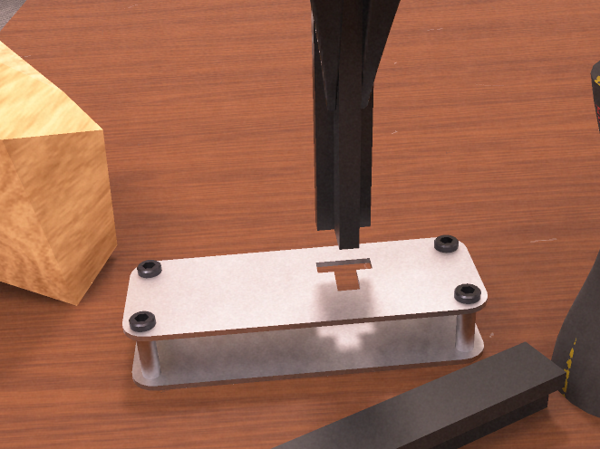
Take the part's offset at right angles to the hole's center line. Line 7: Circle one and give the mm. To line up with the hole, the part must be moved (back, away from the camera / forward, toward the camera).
Back, away from the camera, 3 mm
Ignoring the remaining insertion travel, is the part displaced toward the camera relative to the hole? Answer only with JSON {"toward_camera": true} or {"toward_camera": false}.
{"toward_camera": true}
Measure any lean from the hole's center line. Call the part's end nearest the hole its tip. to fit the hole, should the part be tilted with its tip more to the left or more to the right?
right
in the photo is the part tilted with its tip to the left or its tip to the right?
left
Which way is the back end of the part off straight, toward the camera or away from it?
Toward the camera, by 3°.
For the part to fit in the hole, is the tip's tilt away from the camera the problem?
Yes
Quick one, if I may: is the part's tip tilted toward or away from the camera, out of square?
Away
